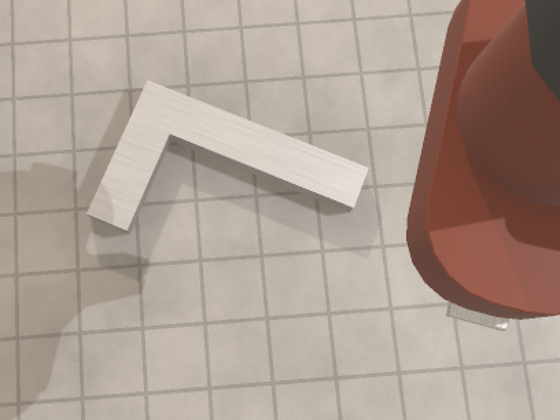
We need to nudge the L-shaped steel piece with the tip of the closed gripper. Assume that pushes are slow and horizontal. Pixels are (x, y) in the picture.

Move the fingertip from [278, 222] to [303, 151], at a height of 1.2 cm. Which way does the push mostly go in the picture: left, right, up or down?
up

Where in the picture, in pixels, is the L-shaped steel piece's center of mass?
[212, 155]

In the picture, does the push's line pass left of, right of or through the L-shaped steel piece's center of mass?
Right of it

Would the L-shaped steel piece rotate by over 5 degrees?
Yes
